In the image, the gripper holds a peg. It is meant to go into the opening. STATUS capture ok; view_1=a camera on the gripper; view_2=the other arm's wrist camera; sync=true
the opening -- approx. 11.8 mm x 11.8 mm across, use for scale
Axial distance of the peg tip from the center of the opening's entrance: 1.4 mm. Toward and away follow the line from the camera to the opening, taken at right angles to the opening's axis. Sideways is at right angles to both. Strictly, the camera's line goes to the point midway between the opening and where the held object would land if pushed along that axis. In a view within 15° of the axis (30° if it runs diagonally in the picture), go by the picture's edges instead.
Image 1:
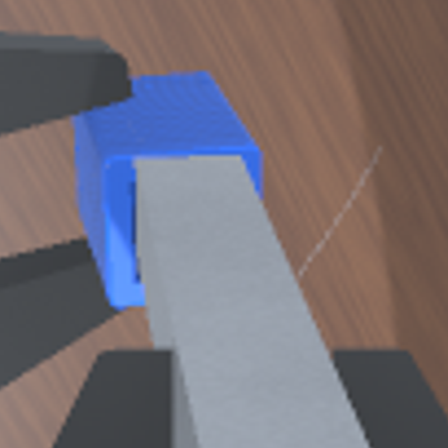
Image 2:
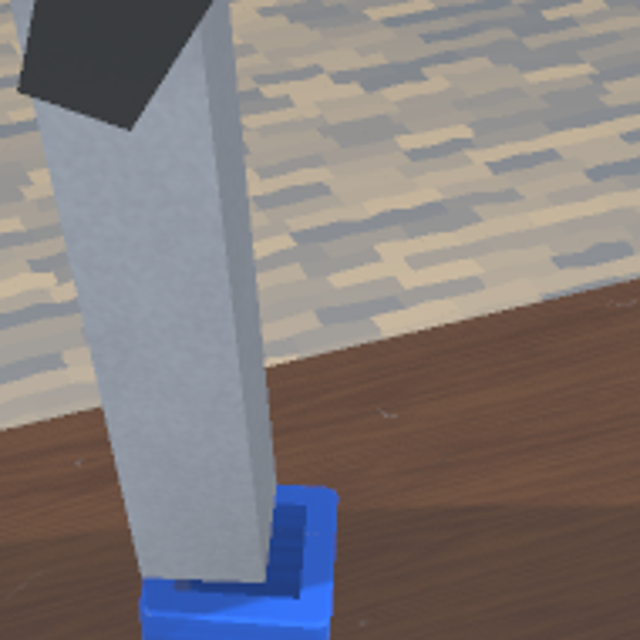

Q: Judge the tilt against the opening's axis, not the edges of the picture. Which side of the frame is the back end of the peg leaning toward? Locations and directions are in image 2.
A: Left

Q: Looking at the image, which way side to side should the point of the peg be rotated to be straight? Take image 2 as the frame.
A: Left

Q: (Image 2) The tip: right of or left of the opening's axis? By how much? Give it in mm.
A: Left, 2.9 mm

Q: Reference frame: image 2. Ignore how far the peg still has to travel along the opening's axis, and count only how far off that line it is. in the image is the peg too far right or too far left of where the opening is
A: too far left

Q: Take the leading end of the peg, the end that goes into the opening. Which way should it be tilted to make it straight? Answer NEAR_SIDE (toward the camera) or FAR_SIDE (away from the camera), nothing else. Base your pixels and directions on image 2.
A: NEAR_SIDE

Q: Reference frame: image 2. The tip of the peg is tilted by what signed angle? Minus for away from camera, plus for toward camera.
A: -4°
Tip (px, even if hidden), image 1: [188, 206]
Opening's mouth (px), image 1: [185, 228]
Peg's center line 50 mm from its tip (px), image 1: [235, 362]
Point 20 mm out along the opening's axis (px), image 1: [217, 296]
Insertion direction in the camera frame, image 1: [-0.15, -0.34, 0.93]
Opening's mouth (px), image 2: [241, 546]
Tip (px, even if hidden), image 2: [210, 533]
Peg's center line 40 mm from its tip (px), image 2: [158, 205]
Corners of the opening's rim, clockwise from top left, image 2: [186, 497], [307, 505], [299, 599], [172, 590]
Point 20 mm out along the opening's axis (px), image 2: [242, 392]
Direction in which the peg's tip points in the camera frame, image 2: [0.11, 0.59, 0.80]
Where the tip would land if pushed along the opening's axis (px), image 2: [210, 542]
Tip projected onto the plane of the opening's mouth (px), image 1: [186, 202]
